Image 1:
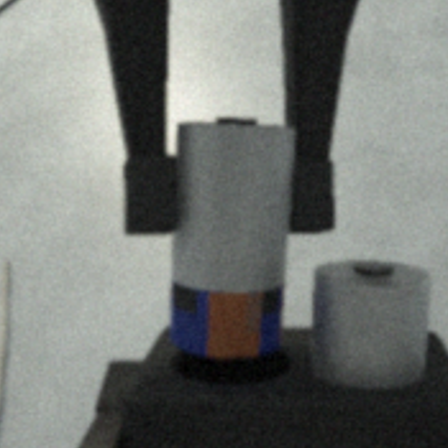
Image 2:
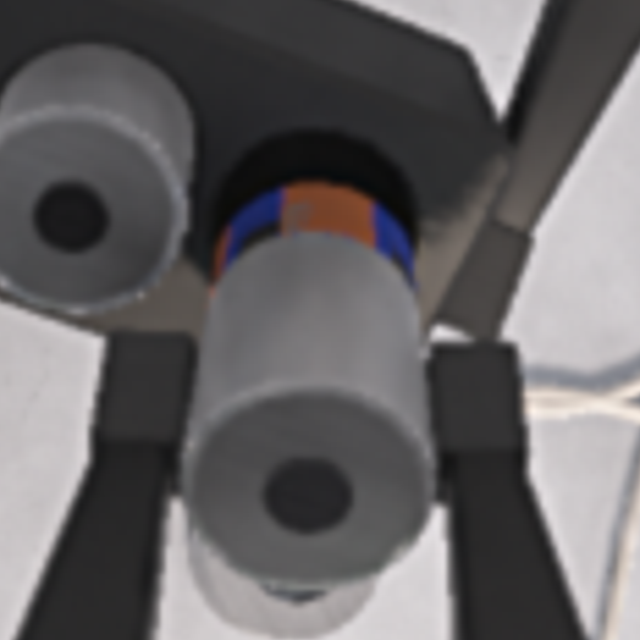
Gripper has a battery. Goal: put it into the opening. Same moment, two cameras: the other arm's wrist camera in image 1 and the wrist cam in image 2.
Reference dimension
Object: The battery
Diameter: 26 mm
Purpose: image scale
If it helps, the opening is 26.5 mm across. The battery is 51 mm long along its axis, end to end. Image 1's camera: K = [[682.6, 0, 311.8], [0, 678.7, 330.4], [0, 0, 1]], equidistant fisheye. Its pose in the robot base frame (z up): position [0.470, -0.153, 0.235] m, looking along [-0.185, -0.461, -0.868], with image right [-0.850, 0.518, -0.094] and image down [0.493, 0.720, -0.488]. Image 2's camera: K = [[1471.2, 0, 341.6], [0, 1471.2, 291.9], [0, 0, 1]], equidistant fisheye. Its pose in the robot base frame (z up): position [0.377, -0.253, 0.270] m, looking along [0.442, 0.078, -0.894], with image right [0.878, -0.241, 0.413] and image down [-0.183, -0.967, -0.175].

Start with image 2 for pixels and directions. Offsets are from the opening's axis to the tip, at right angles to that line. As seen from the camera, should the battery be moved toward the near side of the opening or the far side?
near
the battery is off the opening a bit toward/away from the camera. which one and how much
away, 5.2 mm
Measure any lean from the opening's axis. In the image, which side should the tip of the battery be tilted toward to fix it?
Left
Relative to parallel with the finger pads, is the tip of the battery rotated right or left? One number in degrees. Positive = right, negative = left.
0.0
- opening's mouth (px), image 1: (232, 360)
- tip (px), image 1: (225, 339)
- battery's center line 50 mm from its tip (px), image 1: (236, 123)
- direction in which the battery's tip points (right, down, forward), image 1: [-0.07, 0.95, 0.31]
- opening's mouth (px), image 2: (313, 228)
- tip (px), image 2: (314, 275)
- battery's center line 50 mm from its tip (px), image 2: (308, 492)
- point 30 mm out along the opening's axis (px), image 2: (322, 338)
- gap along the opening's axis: 3.2 mm
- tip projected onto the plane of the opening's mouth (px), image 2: (313, 264)
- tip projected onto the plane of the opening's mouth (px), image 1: (226, 352)
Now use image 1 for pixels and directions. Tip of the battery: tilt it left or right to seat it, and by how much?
Right by 2.6°
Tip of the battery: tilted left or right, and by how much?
Left by 2.6°
